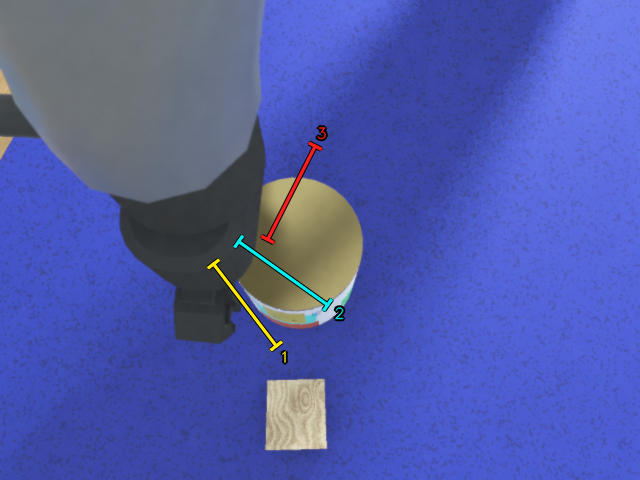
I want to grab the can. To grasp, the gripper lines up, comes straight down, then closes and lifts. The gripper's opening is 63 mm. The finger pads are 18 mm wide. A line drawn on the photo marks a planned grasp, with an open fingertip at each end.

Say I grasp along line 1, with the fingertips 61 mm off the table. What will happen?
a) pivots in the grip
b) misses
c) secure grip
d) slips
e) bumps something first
d
